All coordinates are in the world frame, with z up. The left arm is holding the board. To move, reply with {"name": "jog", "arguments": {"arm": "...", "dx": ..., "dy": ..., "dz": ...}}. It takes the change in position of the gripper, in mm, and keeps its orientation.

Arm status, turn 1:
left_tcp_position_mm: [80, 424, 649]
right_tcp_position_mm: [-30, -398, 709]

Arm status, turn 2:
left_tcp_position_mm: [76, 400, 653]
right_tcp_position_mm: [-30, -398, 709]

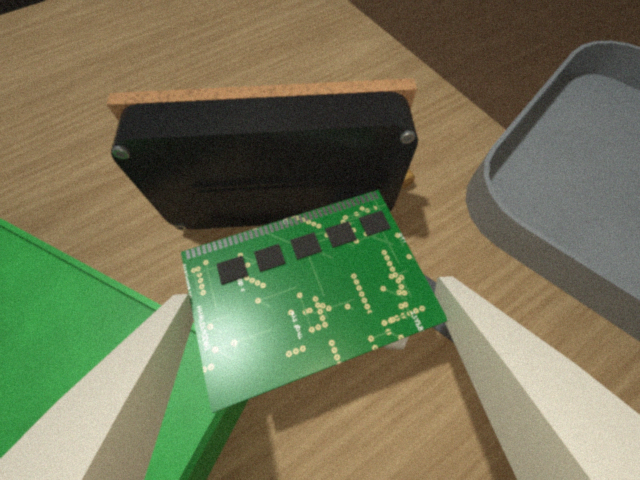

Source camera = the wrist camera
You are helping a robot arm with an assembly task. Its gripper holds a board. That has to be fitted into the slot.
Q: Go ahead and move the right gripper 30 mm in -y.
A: {"name": "jog", "arguments": {"arm": "right", "dx": 0, "dy": -30, "dz": 0}}
